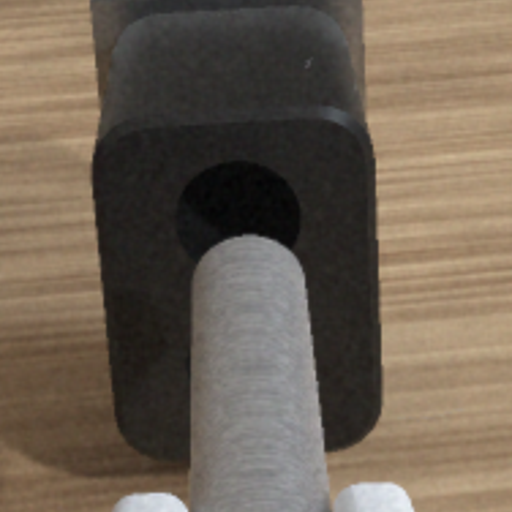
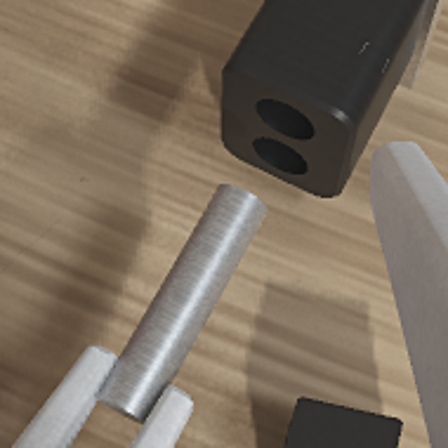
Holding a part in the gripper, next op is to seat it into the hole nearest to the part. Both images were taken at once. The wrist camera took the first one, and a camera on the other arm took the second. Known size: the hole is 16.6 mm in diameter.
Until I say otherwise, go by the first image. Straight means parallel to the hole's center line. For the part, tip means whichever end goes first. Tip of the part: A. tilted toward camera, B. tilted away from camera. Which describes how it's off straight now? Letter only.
A

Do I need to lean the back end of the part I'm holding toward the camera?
Yes.

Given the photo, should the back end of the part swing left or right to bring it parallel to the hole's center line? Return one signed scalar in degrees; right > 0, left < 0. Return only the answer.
0

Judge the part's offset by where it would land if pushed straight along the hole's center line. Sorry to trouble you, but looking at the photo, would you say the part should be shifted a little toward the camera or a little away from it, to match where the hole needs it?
away

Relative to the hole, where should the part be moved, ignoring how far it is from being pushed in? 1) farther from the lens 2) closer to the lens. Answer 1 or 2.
1

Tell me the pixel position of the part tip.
(248, 286)

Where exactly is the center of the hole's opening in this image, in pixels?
(238, 219)

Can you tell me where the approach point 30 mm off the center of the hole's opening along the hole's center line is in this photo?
(241, 318)

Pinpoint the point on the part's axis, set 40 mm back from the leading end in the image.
(258, 480)

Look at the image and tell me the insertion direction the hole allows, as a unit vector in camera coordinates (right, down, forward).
[-0.03, -0.37, 0.93]

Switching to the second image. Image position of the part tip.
(243, 198)

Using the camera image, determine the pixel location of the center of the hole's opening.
(285, 119)

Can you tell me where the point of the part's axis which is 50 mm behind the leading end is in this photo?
(139, 379)

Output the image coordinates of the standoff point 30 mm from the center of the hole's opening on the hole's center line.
(228, 217)

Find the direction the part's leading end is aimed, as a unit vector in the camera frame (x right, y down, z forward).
[0.48, -0.76, 0.44]

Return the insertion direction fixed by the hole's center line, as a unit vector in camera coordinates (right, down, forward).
[0.49, -0.72, 0.49]

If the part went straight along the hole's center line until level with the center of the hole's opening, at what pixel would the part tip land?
(289, 118)

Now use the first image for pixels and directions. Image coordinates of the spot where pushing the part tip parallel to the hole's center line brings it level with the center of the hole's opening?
(245, 208)
